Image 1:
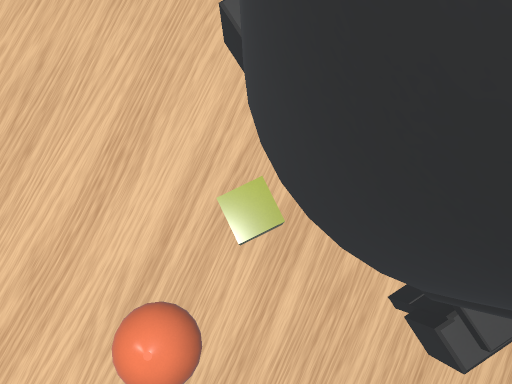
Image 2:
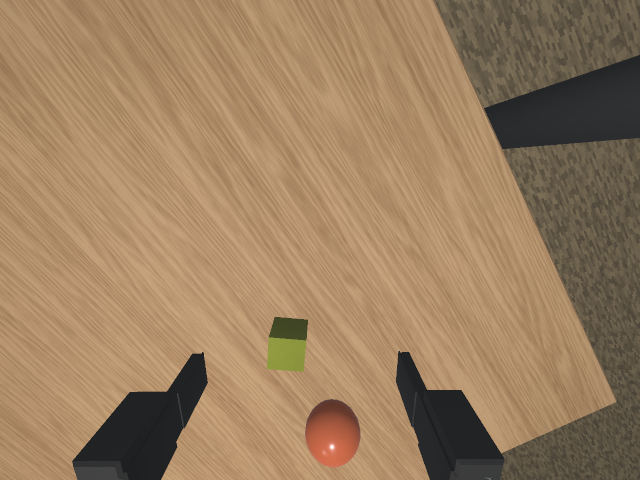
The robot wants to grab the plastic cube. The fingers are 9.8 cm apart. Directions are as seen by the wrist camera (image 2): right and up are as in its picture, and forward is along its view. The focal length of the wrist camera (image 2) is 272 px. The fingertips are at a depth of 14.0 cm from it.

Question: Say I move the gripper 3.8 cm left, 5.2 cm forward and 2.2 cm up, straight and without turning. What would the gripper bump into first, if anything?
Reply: Nothing

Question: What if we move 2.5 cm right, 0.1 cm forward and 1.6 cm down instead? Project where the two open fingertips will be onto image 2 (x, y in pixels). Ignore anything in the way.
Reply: (254, 396) and (443, 395)

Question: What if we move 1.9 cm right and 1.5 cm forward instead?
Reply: (250, 355) and (423, 354)

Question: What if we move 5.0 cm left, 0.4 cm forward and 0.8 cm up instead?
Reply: (114, 348) and (299, 347)

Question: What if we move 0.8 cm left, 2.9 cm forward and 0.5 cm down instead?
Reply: (211, 353) and (370, 352)
